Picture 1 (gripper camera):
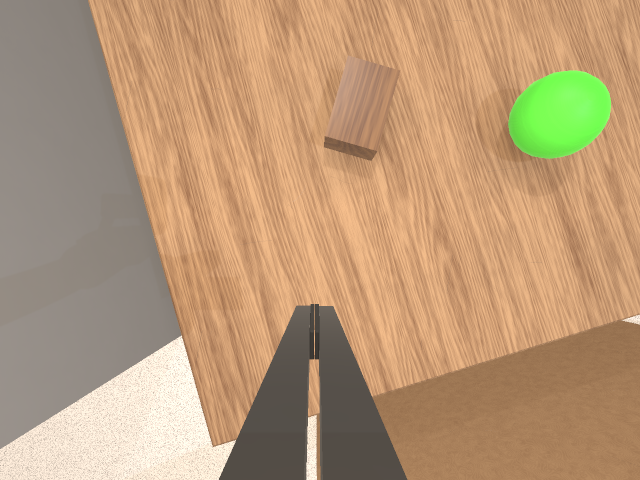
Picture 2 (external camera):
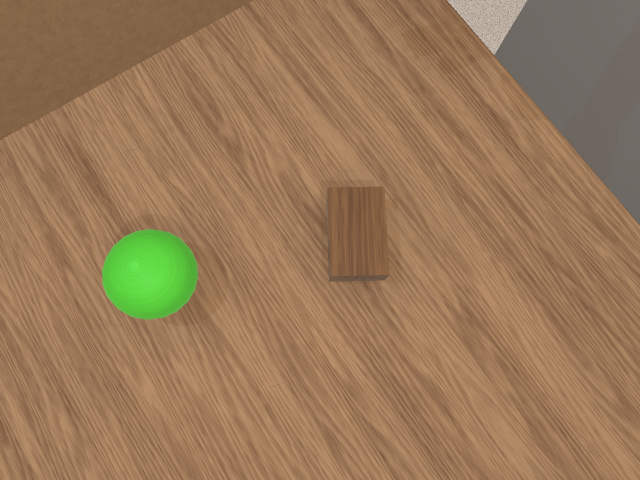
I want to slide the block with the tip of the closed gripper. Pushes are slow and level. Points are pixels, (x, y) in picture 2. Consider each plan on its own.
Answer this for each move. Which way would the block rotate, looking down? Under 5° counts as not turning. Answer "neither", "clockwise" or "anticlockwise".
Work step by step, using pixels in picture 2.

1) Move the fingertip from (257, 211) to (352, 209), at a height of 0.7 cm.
Center of mass: (356, 234)
Looking along the push, its line passes 1.9 cm left of the center of mass.
Pushing on the left turns it clockwise.
Answer: clockwise

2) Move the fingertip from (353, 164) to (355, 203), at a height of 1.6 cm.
Center of mass: (356, 234)
The line of the push goes through the center of mass.
That leaves almost no lever to turn it.
Answer: neither

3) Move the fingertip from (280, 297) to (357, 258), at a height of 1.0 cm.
Center of mass: (356, 234)
Looking along the push, its line passes 1.4 cm right of the center of mass.
Pushing on the right turns it counterclockwise.
Answer: anticlockwise

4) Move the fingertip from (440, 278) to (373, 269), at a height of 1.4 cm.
Center of mass: (356, 234)
Looking along the push, its line passes 2.2 cm left of the center of mass.
Pushing on the left turns it clockwise.
Answer: clockwise

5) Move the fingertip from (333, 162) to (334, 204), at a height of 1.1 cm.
Center of mass: (356, 234)
Looking along the push, its line passes 1.3 cm right of the center of mass.
Pushing on the right turns it counterclockwise.
Answer: anticlockwise

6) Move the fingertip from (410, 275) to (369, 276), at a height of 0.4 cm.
Center of mass: (356, 234)
Looking along the push, its line passes 2.7 cm left of the center of mass.
Pushing on the left turns it clockwise.
Answer: clockwise

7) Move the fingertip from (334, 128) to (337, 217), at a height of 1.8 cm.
Center of mass: (356, 234)
Looking along the push, its line passes 1.2 cm right of the center of mass.
Pushing on the right turns it counterclockwise.
Answer: anticlockwise

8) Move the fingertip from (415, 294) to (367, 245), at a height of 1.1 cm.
Center of mass: (356, 234)
Looking along the push, its line passes 0.1 cm right of the center of mass.
The fingertip meets that side 48° from head-on, so it slides along it, and the force ends up left of the center of mass.
That turns it clockwise.
Answer: clockwise
